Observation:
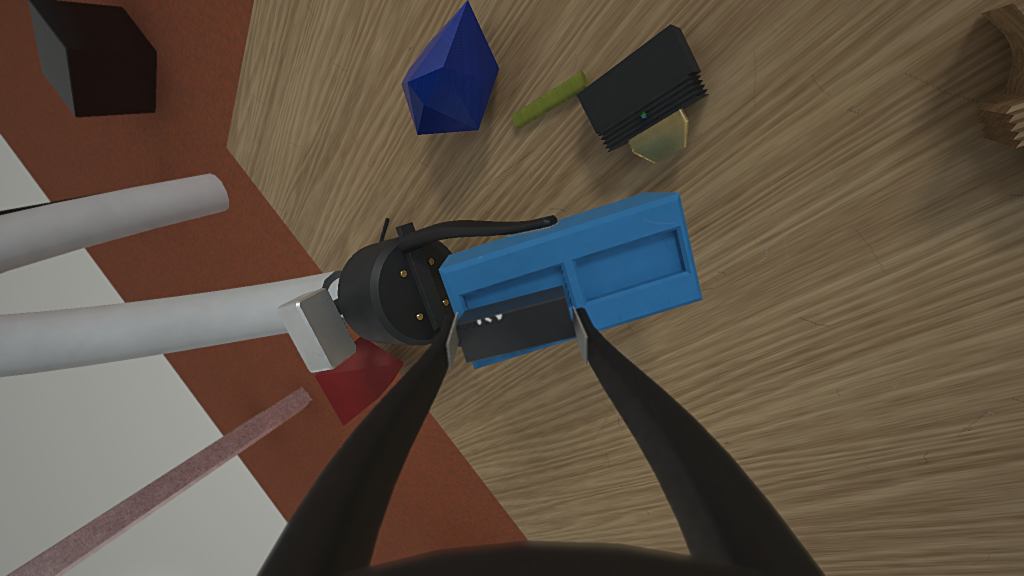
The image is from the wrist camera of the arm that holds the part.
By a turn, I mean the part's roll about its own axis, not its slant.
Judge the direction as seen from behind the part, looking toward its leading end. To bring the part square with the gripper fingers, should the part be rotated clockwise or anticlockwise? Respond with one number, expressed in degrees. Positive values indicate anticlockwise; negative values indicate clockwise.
-13
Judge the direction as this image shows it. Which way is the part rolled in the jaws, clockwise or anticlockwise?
anticlockwise
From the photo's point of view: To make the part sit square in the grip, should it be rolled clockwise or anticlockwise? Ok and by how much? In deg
clockwise, 13 deg
